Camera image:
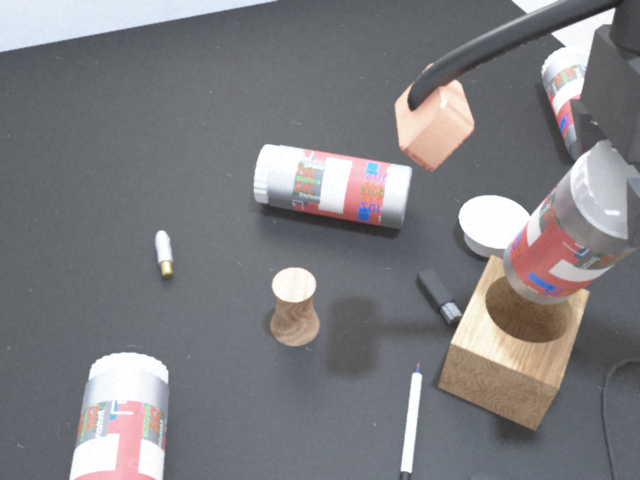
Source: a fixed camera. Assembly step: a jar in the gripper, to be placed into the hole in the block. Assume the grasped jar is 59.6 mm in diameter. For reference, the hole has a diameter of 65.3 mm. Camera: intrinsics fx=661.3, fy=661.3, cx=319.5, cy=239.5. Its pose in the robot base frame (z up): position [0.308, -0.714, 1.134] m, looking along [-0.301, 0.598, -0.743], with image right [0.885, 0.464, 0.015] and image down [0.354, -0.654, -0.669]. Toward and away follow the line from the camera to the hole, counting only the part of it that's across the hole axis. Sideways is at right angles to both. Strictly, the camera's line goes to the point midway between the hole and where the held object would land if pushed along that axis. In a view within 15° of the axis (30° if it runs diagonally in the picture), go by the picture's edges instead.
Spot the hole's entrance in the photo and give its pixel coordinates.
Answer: [528, 306]
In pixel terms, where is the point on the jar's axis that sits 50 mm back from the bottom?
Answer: [567, 242]
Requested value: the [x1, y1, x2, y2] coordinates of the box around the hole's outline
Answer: [485, 273, 572, 342]
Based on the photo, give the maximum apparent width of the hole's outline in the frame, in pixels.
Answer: 90 px
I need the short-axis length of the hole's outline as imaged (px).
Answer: 65 px
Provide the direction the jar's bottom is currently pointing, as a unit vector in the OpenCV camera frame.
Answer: [-0.05, 0.38, 0.93]
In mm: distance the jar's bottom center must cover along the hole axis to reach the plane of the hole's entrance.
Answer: 26 mm
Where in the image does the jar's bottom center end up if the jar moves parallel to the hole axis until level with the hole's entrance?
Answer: [532, 288]
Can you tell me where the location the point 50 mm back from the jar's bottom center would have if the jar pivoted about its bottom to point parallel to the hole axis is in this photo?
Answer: [560, 220]
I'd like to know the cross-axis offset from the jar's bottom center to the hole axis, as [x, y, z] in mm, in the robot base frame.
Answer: [2.0, -18.7, 0.0]
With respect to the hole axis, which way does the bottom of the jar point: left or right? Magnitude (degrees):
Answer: left, 11 degrees
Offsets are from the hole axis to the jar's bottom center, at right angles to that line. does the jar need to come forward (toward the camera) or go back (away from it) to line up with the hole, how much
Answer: forward, 19 mm
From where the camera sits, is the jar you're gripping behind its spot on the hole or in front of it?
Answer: Behind
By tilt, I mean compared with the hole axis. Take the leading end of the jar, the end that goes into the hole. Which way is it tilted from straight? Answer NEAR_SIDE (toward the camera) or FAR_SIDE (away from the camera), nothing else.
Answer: FAR_SIDE
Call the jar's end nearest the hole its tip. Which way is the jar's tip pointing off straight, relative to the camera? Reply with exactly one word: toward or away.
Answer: away
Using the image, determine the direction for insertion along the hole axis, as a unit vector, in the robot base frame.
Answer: [0.00, 0.00, -1.00]
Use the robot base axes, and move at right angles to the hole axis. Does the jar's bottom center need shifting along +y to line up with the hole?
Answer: no
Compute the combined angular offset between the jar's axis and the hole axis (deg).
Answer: 20 degrees
